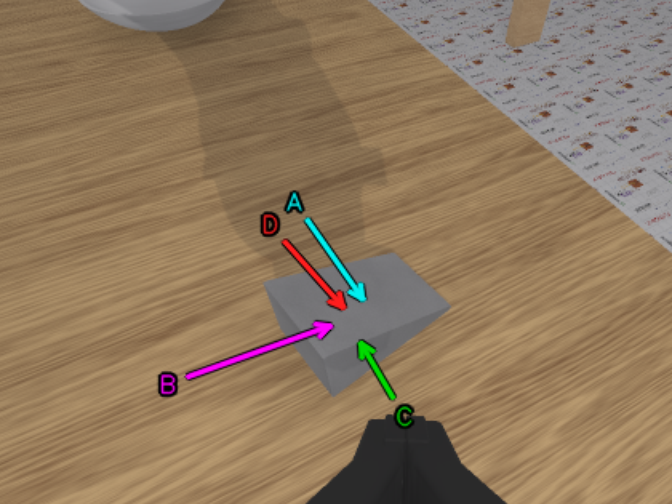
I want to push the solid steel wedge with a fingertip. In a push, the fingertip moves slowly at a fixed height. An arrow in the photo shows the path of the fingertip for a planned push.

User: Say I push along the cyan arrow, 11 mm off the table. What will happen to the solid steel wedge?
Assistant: It slides, and turns clockwise by about 20° (seen from above).
